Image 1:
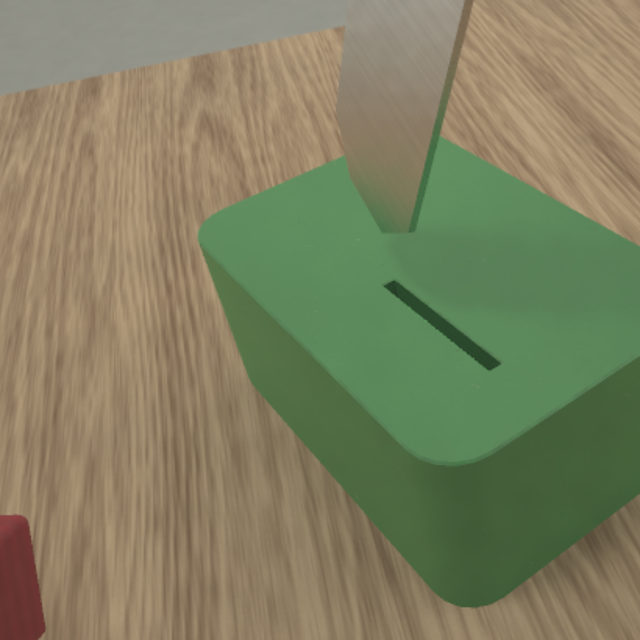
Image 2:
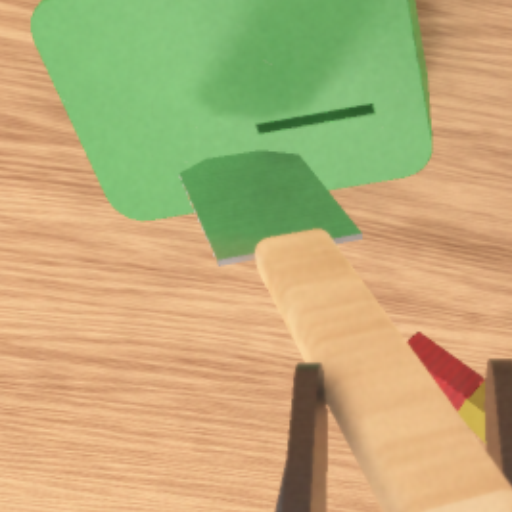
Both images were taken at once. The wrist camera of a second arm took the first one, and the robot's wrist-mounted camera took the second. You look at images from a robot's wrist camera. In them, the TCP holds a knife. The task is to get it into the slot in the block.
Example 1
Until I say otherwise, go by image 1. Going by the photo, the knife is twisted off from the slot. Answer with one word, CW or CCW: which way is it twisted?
CW
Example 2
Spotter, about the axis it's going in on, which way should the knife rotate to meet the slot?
Counterclockwise
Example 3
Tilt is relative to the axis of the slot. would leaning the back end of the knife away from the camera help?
yes
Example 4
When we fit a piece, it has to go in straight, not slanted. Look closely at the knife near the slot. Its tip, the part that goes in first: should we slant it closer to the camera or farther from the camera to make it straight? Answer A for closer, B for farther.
A
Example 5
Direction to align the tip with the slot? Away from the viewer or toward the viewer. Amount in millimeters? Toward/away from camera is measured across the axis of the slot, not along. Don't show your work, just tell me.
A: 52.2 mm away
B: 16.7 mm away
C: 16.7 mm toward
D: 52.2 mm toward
C
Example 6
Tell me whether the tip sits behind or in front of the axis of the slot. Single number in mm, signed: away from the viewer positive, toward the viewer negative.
16.7
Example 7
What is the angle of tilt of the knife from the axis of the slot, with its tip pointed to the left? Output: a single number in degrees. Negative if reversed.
15
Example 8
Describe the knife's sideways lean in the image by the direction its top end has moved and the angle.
Right, 15°
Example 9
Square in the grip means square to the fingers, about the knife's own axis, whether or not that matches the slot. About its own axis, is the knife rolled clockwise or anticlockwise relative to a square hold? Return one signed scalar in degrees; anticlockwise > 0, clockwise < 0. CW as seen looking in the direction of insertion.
2
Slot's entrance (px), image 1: (438, 321)
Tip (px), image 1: (367, 204)
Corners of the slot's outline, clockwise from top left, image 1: (382, 284), (394, 278), (501, 362), (489, 370)
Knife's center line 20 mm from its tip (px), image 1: (384, 107)
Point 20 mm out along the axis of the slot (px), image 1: (425, 216)
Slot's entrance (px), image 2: (315, 119)
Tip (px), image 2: (233, 155)
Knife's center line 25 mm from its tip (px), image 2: (255, 191)
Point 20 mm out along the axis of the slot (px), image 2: (310, 159)
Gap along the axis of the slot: 13.2 mm
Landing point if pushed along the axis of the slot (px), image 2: (240, 129)
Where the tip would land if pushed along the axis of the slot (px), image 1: (379, 268)
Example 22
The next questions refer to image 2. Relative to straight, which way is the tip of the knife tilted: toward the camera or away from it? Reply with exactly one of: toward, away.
away
